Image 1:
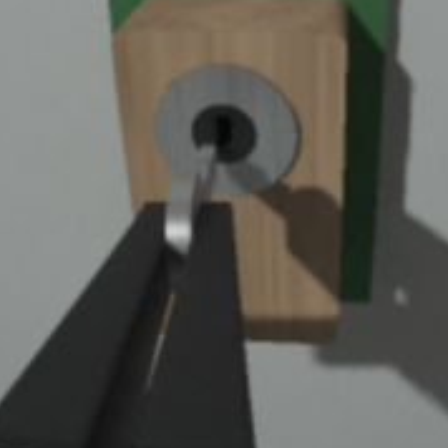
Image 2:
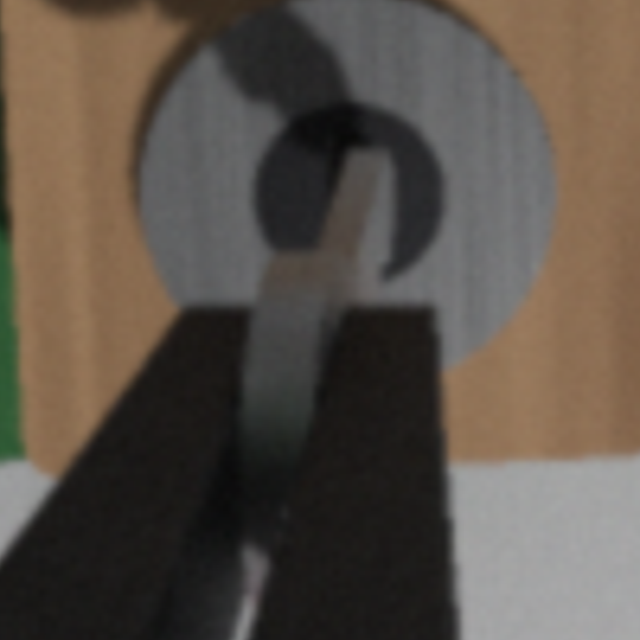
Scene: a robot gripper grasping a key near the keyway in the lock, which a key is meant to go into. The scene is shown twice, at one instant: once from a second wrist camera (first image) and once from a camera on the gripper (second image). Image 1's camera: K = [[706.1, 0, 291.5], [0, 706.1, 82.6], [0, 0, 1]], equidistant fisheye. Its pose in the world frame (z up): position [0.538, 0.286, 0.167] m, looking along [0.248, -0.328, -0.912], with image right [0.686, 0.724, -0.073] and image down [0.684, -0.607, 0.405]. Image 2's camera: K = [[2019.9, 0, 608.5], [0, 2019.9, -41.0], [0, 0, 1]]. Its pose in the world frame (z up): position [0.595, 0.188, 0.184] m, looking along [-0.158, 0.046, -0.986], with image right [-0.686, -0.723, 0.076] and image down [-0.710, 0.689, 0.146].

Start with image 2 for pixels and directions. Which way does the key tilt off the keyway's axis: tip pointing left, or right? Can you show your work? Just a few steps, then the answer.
Tip at (375, 189)
30 mm back along its center line: (318, 392)
If it were straight, that would be at (355, 325)
The difference has a component of 39.1 px left
At about 17.68 px/mm, that's 39.1 / 17.68 = 2.2 mm
Its tail end leans asin(2.2 / 30) = 4° that way, so its tip points right
So: right
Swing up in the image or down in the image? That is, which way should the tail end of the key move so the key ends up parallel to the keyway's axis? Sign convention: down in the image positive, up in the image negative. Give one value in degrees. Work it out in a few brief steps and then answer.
Tip at (375, 189)
30 mm back along its center line: (318, 392)
If it were straight, that would be at (355, 325)
The difference has a component of 68.3 px down in the image
At about 16.85 px/mm, that's 68.3 / 16.85 = 4.1 mm
Its tail end leans asin(4.1 / 30) = 8° that way, so its tip points up in the image
So: -8
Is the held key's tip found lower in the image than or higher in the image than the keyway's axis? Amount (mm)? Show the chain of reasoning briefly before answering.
Tip at (375, 189), keyway at (349, 196)
Gap along the axis ≈ 4.9 mm
Pushed straight in, it lands at (378, 172)
Its miss has a component of 23.7 px up in the image
Scale that way ≈ 13.18 px/mm
Offset = 23.7 / 13.18 = 1.8 mm
So: higher, 1.8 mm
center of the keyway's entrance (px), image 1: (223, 134)
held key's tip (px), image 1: (210, 152)
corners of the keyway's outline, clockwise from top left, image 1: (215, 115), (230, 115), (232, 153), (217, 152)
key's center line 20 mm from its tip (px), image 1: (198, 194)
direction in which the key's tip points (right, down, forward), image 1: [0.00, -0.28, 0.96]
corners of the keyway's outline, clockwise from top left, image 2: (325, 138), (370, 137), (373, 253), (329, 254)
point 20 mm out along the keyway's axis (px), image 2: (334, 277)
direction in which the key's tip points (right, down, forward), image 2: [0.00, -0.28, 0.96]
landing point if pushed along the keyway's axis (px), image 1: (214, 141)
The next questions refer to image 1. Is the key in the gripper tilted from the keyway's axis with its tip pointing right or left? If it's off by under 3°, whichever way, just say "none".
none
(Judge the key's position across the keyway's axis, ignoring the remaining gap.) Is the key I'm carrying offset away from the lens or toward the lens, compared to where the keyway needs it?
It's offset away from the lens.
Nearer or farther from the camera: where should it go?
nearer
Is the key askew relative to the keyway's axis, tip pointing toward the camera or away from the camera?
away
